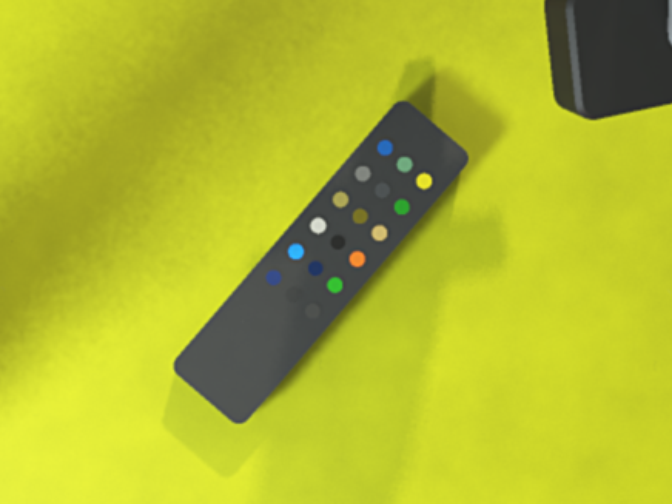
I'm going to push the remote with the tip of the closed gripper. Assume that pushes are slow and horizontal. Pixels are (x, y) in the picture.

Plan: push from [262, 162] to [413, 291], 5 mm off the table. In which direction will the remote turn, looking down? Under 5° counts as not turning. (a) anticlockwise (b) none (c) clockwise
c
